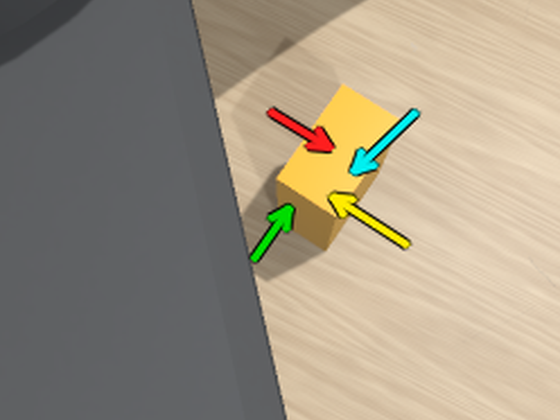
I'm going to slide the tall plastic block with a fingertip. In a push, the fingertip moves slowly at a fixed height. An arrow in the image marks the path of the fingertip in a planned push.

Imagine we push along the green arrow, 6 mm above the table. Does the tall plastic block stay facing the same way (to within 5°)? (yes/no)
no
